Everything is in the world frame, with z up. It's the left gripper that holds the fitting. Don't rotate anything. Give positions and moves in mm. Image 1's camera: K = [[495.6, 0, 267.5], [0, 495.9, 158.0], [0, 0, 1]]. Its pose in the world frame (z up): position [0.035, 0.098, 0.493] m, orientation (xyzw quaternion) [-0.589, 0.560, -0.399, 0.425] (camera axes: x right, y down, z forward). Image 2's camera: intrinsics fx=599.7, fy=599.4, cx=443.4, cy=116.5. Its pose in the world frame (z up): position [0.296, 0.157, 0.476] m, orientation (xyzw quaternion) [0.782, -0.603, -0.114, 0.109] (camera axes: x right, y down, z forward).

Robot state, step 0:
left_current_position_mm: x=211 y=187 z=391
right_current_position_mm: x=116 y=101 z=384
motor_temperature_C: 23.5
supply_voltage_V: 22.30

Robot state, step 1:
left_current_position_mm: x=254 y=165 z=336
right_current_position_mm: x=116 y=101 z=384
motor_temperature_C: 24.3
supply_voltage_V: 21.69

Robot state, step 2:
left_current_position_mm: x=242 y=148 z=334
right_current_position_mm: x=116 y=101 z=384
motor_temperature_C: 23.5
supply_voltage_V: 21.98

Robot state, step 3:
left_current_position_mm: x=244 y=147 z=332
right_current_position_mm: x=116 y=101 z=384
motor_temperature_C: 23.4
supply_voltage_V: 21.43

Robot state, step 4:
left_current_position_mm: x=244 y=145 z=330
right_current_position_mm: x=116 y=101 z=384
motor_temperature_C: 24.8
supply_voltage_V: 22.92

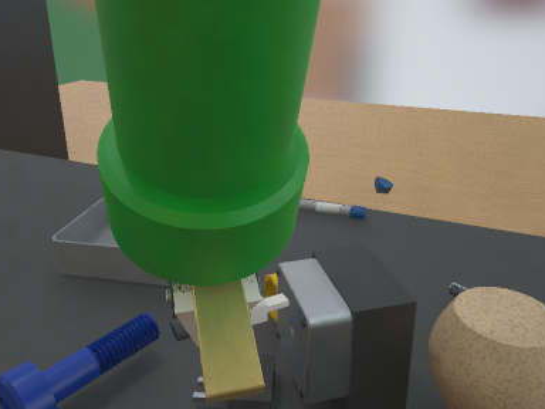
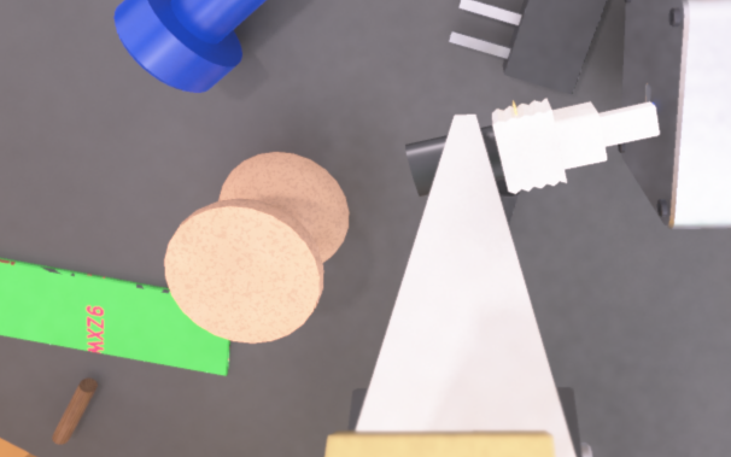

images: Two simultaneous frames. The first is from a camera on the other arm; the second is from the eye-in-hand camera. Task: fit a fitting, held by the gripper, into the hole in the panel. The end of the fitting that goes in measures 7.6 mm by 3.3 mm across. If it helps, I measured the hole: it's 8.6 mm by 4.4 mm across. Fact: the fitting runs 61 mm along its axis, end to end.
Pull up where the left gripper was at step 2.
x=242 y=148 z=334
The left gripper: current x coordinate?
244
